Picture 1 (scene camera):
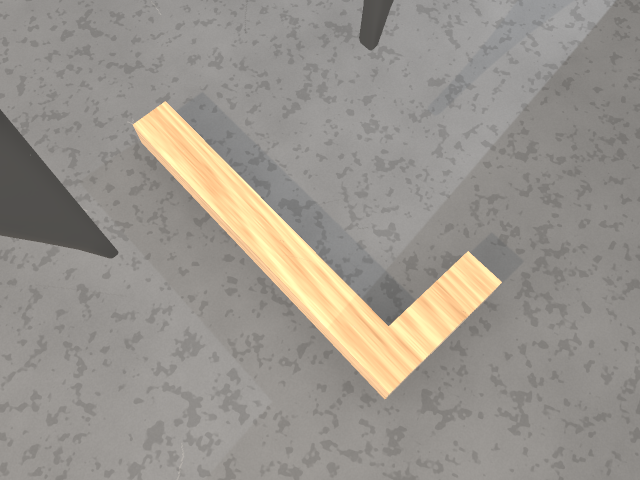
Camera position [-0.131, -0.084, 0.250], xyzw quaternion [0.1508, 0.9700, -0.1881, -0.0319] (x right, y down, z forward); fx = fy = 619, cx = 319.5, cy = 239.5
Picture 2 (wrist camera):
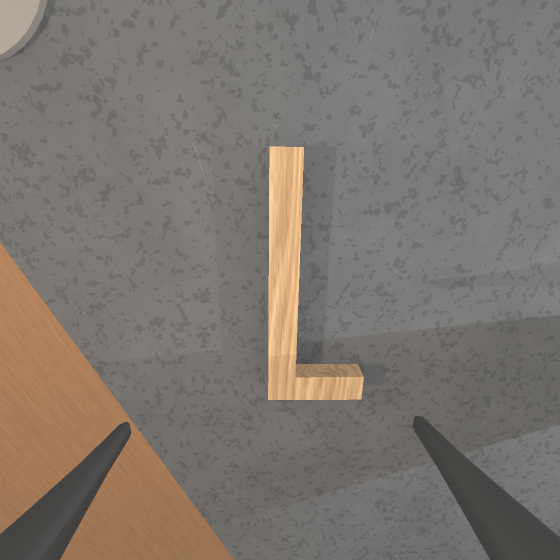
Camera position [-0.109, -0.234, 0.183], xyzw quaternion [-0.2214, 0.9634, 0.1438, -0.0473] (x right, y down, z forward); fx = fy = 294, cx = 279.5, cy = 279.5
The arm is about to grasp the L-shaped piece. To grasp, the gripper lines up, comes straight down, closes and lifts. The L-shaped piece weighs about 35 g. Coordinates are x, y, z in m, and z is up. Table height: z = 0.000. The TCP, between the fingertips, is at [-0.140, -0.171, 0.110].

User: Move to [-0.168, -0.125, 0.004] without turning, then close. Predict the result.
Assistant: A finger hits the L-shaped piece on the way in.

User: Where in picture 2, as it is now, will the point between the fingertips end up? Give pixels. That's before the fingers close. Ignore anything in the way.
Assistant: [280, 372]

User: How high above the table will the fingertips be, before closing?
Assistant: 0.004 m
